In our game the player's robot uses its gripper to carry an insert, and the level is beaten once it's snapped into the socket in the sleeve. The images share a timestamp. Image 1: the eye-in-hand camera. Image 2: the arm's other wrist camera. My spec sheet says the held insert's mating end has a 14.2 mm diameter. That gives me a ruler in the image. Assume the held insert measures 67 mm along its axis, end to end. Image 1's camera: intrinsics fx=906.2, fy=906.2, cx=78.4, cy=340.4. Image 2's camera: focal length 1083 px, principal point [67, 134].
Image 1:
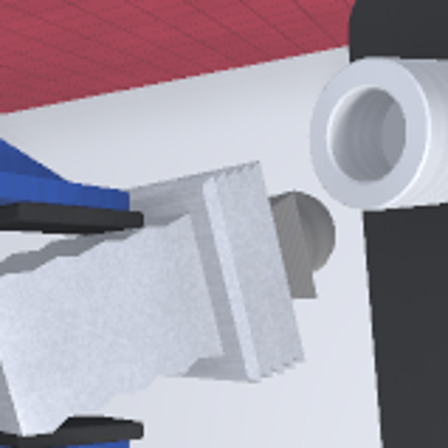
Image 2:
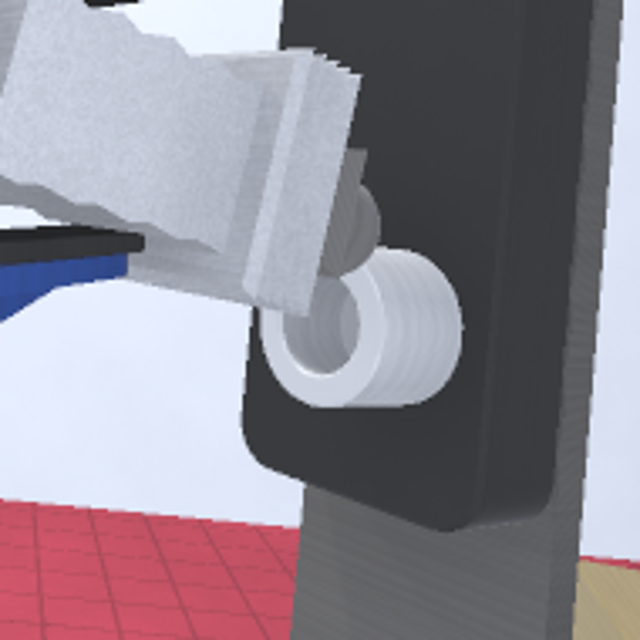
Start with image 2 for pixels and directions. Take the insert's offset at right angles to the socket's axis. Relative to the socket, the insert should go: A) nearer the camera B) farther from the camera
B
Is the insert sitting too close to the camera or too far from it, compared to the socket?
Too close
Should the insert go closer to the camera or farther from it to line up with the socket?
Farther
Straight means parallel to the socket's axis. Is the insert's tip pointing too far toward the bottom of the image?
Yes
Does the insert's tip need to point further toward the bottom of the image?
No
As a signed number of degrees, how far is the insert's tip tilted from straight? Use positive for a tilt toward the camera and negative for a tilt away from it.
-2°
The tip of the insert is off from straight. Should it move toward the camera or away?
toward
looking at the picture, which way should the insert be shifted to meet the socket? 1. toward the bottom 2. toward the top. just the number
1
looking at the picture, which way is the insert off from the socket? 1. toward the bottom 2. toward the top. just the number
2
